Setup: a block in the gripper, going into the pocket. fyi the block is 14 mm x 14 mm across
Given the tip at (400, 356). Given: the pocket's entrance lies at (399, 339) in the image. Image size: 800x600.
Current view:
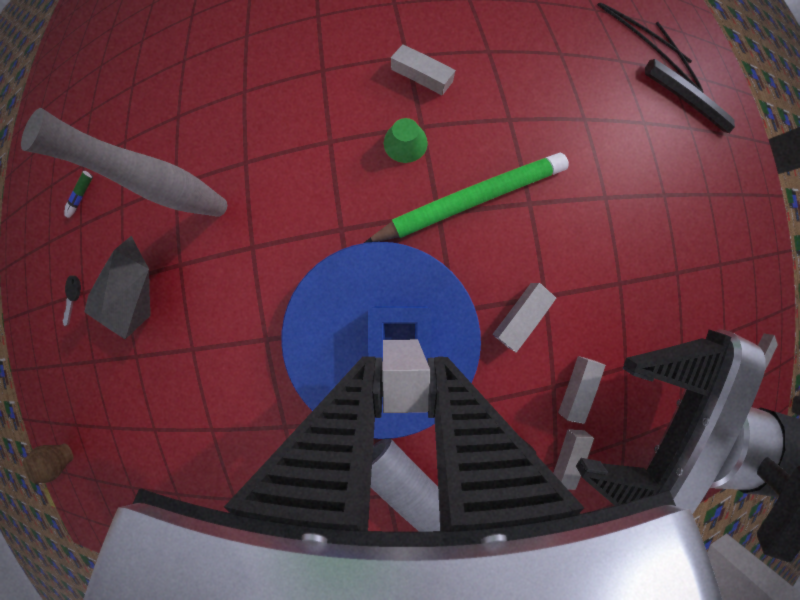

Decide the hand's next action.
Swing the block's tail end 3° to the left and 5° toward the top of the picture, pivoting on its tip. Shift the block 0.1 cm to the left and 0.3 cm toward the top of the picture. Then slide it straight in.
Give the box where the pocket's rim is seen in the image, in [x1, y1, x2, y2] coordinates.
[383, 323, 415, 355]
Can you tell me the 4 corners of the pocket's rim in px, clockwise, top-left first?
(383, 323), (415, 323), (415, 355), (383, 355)
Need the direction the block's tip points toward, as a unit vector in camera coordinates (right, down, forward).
[-0.04, -0.12, 0.99]
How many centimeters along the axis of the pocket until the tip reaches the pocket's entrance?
Hard to tell from nearly end-on: roughly 1.7 to 3.5 cm. A side view would settle it.
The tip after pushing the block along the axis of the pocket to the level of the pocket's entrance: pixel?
(401, 346)
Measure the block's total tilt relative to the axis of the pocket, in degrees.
6°
